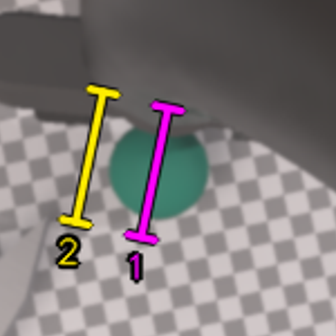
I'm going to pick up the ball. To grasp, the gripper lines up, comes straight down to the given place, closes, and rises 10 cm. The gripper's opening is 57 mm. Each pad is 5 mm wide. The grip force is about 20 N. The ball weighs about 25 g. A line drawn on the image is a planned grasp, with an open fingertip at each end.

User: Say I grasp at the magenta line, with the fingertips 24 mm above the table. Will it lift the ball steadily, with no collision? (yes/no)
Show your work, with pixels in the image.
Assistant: Open fingertips: (141, 237) and (168, 108)
Way in: clear.
The fingers overlap it by 19 mm from their tips.
Width at the pads: 42 mm
Once gripped, the pads press on it about 10° from head-on.
Weight: about 25 g
Center of mass: (158, 169), 1 mm horizontally from the middle of where it's gripped
The pads can hold that.
Answer: yes
